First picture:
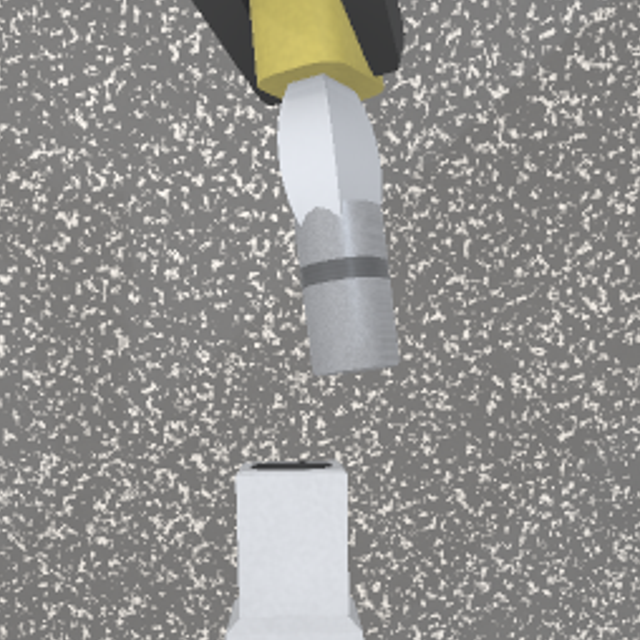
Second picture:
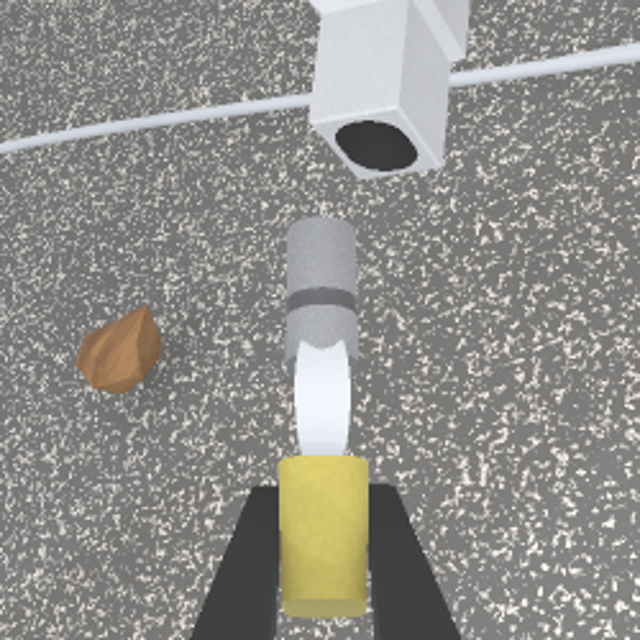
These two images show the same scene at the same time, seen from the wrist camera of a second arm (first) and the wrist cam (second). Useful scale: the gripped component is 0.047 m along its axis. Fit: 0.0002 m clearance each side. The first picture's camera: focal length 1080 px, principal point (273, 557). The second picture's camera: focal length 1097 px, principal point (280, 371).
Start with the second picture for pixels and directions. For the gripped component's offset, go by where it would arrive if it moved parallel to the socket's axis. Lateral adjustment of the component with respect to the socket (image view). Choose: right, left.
Right
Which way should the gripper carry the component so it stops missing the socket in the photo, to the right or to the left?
It should carry it to the right.
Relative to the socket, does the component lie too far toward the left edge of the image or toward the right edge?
It lies too far toward the left edge.
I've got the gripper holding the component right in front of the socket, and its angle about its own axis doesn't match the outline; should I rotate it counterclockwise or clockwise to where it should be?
Rotate it 25.6° counterclockwise.
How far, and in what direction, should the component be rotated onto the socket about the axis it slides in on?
25.6 degrees counterclockwise
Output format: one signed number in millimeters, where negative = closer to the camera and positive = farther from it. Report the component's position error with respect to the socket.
6
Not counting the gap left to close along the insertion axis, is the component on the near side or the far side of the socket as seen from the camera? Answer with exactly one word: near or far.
far
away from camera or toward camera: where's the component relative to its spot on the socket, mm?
away from camera, 6 mm
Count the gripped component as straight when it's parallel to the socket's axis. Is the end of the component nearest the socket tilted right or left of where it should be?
left
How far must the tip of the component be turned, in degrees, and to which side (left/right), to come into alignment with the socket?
6.5 degrees, right
